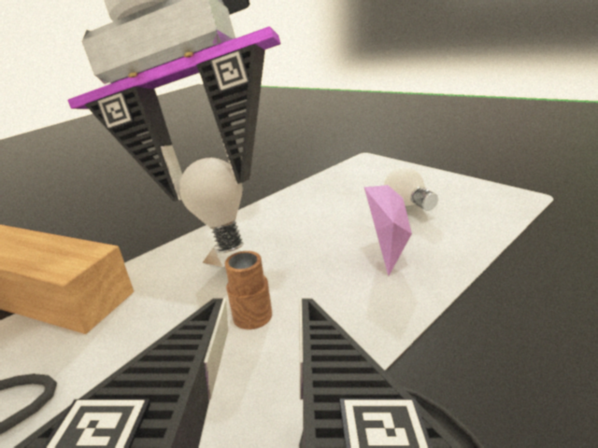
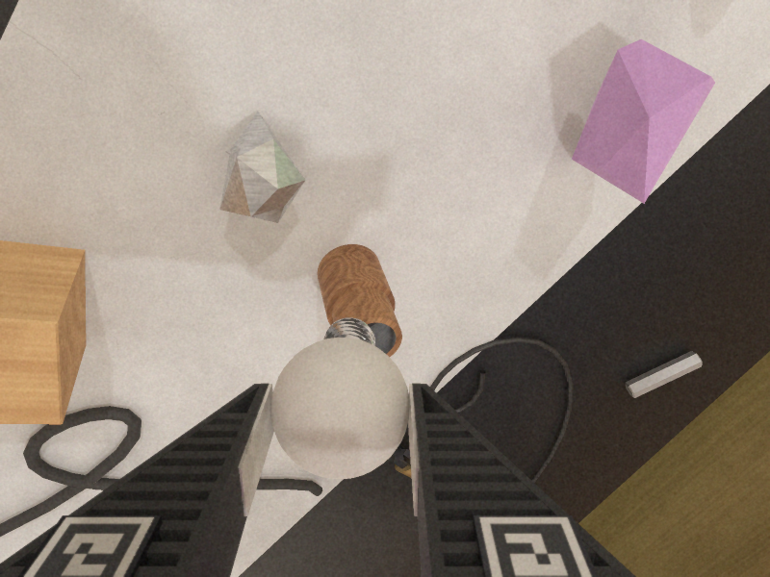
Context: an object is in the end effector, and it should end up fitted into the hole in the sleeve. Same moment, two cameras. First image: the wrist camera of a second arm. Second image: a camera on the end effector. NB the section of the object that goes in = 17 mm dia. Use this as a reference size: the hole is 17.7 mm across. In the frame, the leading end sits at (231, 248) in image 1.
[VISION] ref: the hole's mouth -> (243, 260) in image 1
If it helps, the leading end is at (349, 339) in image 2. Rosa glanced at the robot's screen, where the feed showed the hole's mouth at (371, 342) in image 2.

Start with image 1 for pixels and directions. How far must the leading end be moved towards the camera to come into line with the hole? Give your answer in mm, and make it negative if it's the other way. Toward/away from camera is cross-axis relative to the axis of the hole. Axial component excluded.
+9.2
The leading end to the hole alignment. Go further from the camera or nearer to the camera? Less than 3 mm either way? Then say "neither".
nearer
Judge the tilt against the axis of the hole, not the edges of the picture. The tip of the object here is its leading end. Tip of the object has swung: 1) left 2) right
2
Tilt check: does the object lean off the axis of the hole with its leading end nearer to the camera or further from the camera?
nearer
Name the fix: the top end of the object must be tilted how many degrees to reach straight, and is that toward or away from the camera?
19 degrees toward the camera
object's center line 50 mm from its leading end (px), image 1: (205, 170)
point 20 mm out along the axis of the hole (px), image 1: (238, 232)
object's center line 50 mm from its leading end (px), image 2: (337, 433)
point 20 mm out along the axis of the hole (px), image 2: (384, 383)
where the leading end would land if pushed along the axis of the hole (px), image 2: (347, 330)
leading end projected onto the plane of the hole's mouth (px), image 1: (232, 254)
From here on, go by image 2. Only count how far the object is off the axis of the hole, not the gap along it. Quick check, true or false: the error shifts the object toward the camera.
True
